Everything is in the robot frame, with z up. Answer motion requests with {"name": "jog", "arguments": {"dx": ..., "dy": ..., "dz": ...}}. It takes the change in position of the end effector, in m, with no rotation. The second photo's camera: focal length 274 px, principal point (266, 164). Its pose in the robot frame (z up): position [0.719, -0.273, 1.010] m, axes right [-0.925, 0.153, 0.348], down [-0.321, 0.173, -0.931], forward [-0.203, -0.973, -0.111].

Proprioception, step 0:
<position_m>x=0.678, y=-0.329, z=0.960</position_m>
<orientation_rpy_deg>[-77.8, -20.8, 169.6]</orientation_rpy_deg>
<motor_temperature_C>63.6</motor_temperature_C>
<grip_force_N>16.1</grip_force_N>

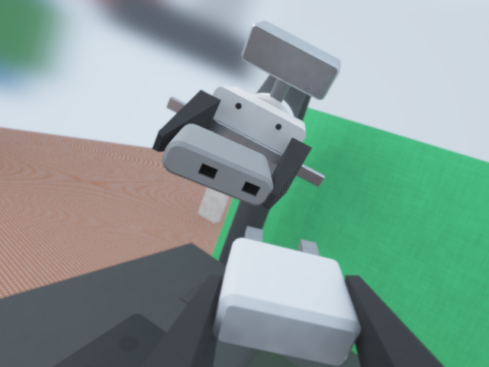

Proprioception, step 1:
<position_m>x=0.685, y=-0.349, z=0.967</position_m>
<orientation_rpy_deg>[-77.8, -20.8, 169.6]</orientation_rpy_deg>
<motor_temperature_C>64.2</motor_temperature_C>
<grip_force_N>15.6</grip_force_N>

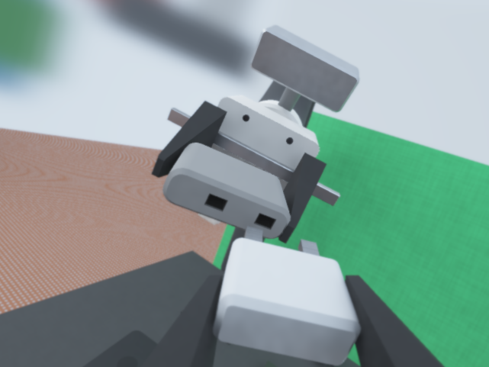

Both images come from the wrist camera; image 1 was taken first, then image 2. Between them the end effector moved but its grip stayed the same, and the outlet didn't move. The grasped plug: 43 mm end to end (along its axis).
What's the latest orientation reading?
[-77.8, -20.8, 169.6]
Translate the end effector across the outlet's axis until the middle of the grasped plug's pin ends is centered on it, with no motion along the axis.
{"name": "jog", "arguments": {"dx": 0.017, "dy": 0.000, "dz": 0.002}}
